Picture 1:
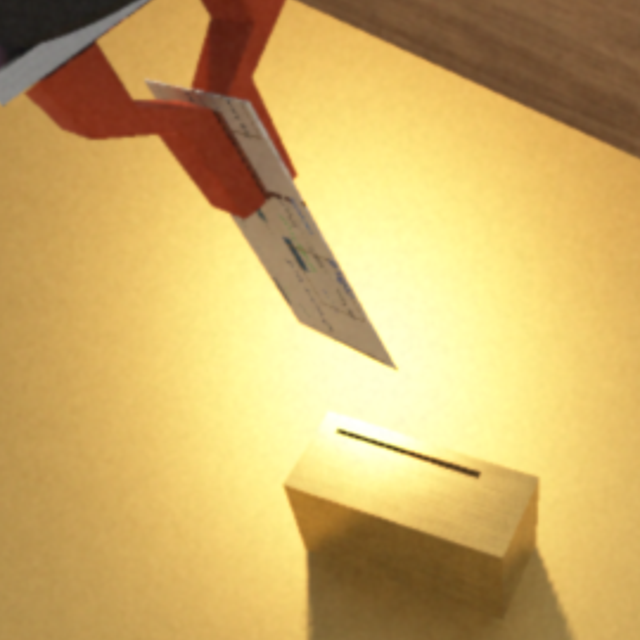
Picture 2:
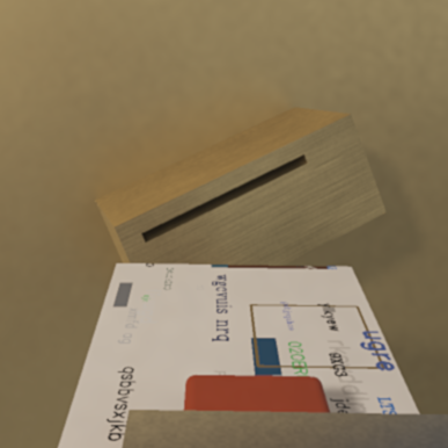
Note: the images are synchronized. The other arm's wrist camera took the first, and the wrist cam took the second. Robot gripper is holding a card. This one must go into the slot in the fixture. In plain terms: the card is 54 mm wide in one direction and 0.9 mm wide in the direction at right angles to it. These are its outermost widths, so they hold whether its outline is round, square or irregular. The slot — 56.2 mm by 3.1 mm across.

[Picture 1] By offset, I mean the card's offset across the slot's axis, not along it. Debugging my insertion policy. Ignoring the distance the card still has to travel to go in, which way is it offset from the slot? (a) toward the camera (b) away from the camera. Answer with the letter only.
b

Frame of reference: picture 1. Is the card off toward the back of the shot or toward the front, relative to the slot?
Toward the back

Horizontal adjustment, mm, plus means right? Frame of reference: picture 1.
14 mm

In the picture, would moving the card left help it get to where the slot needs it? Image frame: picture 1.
No

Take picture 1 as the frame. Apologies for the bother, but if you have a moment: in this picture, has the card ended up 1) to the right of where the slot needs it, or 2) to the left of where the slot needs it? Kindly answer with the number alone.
2

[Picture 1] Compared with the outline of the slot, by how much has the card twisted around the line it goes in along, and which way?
Clockwise, 22°.

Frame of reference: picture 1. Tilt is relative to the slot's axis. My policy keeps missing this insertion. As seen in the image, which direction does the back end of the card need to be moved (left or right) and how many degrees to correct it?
Right, 17 degrees

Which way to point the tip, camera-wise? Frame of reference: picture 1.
Away from the camera.

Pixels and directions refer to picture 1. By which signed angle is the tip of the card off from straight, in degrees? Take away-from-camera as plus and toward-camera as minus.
-9°

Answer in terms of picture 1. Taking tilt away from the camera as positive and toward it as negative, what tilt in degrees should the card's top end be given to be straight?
-9°
